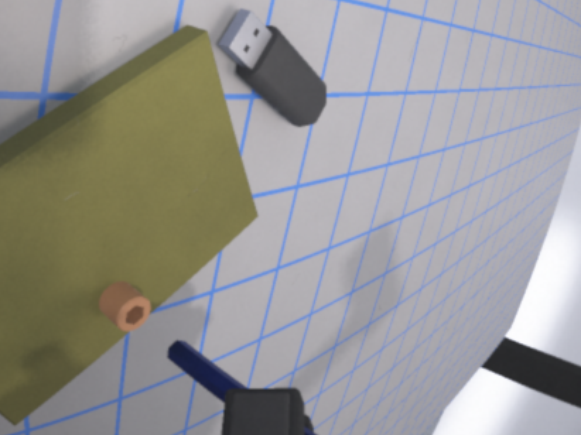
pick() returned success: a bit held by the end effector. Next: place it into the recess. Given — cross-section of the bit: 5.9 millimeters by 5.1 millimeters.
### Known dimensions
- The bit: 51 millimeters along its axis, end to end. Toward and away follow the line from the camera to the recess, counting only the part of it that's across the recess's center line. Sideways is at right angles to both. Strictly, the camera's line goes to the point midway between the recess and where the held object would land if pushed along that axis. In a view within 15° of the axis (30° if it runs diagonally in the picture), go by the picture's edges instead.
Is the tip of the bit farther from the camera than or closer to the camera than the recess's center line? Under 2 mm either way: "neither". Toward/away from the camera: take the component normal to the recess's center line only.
neither
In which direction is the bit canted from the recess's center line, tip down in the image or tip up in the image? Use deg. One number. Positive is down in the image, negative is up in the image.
0
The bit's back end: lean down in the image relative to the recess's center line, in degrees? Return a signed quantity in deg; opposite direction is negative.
0
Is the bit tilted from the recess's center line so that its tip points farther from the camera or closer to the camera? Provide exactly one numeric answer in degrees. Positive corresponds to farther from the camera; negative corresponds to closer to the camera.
0
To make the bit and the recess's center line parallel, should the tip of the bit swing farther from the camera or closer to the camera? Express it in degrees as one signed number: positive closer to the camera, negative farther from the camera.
0
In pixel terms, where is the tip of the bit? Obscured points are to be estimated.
(175, 348)
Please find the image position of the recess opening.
(134, 315)
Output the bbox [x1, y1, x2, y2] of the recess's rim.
[125, 305, 143, 324]
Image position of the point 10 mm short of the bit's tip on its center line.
(204, 372)
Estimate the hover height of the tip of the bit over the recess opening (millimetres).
15.2
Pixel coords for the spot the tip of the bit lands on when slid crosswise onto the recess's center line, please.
(174, 348)
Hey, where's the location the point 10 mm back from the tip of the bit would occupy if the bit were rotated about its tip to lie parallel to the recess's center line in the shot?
(204, 372)
